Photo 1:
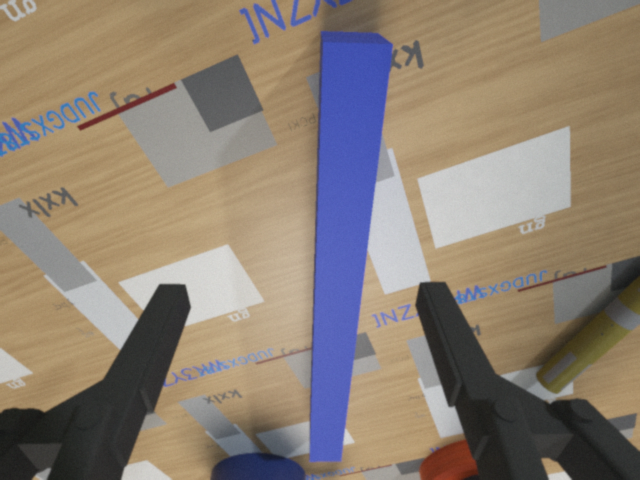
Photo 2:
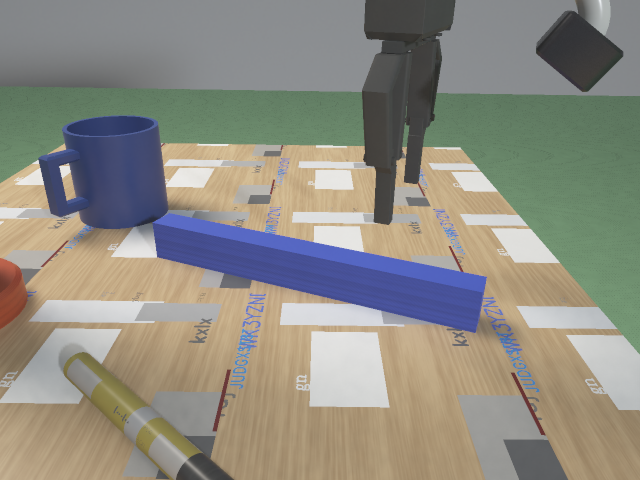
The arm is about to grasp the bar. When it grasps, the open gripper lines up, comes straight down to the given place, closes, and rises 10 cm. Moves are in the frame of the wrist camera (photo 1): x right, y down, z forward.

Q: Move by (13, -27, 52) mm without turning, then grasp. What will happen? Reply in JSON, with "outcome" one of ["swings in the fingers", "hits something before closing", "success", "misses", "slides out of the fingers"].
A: {"outcome": "success"}
